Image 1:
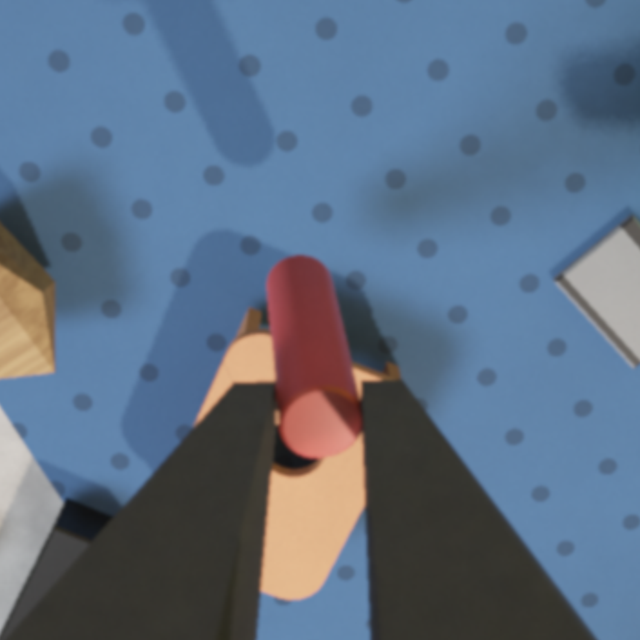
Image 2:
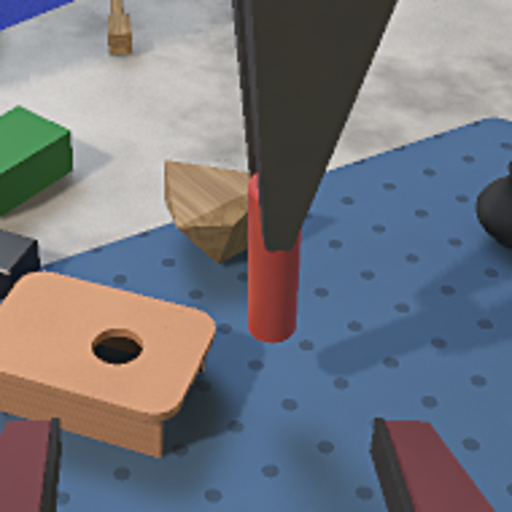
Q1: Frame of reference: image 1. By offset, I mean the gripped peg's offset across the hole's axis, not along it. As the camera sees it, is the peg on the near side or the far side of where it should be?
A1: the near side
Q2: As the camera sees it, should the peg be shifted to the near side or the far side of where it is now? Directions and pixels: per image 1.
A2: the far side
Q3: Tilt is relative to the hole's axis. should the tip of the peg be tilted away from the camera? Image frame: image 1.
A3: yes
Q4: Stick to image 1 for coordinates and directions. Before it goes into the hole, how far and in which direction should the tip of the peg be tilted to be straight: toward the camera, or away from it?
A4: 4° away from the camera
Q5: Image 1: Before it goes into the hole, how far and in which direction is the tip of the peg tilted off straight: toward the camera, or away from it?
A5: 4° toward the camera
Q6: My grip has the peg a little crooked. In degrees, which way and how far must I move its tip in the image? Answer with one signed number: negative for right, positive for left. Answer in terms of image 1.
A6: -5°
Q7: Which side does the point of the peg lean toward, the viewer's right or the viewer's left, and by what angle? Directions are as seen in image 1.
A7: The viewer's left, 5°
